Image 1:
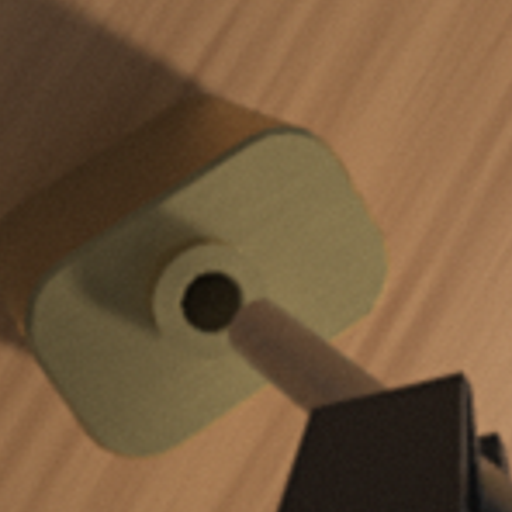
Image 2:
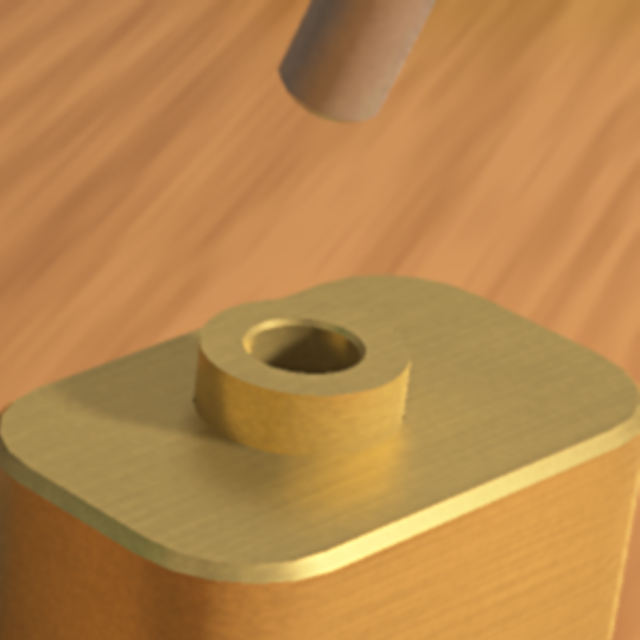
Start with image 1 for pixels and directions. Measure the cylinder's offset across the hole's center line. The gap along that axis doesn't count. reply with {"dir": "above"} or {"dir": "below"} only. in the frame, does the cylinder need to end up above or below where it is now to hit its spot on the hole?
{"dir": "below"}
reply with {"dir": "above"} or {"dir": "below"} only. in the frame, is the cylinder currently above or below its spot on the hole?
{"dir": "above"}
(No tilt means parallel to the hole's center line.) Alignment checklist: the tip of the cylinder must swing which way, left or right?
right
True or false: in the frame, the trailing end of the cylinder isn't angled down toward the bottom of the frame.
False
